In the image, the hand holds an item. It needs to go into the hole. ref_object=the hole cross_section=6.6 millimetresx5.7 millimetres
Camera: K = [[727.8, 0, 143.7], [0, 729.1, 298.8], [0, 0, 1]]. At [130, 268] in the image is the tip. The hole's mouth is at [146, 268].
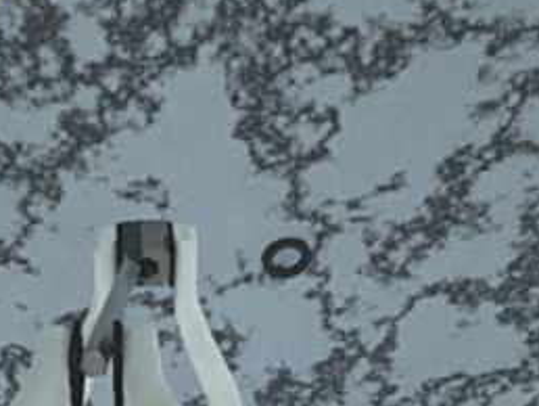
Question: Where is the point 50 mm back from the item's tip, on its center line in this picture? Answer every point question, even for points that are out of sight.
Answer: [105, 332]
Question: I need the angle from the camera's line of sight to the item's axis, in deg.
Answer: 16°
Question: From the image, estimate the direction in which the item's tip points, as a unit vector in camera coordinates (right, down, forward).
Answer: [0.08, -0.30, 0.95]
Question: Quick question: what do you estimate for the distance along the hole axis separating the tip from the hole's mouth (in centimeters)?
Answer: 0.1 cm
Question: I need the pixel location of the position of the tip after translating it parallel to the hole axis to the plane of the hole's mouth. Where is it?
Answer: [130, 268]
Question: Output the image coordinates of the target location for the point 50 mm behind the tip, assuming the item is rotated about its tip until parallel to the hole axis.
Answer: [133, 353]
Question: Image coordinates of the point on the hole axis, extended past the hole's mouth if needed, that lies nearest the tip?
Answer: [147, 269]
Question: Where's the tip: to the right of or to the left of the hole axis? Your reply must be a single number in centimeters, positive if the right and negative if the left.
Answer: -0.4
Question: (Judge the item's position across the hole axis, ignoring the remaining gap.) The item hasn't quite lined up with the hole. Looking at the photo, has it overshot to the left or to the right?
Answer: It has overshot to the left.
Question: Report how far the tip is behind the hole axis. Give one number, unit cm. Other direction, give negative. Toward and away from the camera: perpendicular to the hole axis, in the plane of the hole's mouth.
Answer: 0.0
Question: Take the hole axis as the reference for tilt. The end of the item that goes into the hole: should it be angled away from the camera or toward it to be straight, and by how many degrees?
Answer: Toward the camera, 6°
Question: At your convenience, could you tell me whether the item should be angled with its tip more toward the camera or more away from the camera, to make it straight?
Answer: Toward
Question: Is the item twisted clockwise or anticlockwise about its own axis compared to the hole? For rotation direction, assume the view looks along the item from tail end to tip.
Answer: Clockwise
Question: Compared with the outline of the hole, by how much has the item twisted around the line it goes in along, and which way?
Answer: Clockwise, 15°.
